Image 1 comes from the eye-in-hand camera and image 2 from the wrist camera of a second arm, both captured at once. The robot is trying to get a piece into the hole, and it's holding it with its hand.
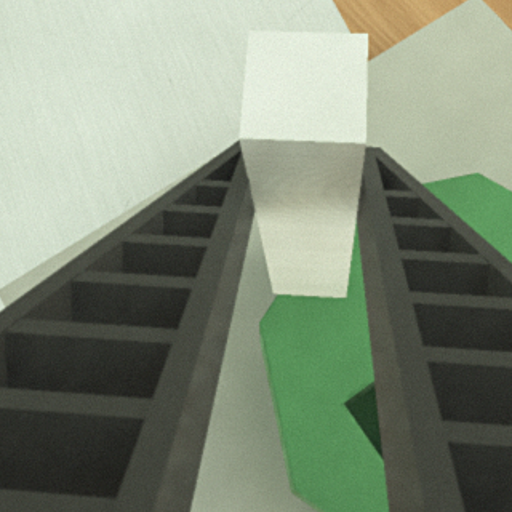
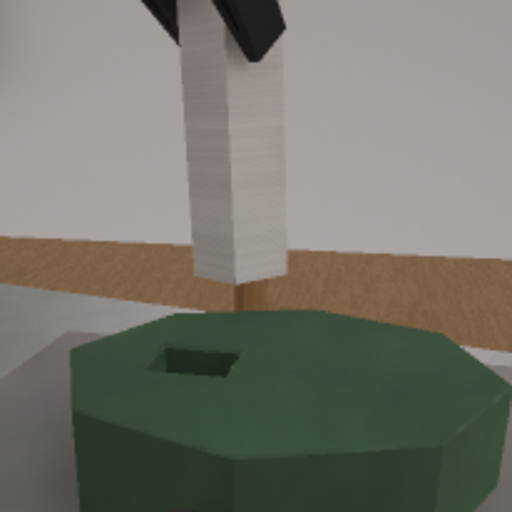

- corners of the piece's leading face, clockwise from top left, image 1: [278, 224], [347, 228], [346, 297], [273, 293]
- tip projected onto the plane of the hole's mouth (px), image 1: [309, 272]
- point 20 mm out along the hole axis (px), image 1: [411, 403]
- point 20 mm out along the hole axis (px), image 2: [191, 277]
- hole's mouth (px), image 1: [398, 413]
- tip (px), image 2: [240, 274]
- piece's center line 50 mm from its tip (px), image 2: [232, 77]
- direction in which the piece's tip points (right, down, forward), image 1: [0.07, 0.42, 0.90]
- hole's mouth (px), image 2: [192, 359]
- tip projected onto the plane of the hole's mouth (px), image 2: [240, 314]

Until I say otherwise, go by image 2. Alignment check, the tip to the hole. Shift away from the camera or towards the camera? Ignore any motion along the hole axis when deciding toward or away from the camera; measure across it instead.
towards

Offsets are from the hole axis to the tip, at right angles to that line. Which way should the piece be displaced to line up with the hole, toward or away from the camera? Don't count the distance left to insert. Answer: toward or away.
toward

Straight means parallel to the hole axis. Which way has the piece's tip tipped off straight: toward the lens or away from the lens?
Toward the lens, by 2°.

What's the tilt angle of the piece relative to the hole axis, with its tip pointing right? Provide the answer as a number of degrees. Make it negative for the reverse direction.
3

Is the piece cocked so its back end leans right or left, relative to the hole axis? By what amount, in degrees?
left, 3°

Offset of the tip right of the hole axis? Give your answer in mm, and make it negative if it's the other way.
12.6

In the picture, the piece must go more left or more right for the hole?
More left
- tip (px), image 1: [311, 260]

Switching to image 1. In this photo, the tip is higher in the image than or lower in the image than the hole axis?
higher

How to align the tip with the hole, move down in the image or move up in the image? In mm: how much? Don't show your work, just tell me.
down, 36.9 mm
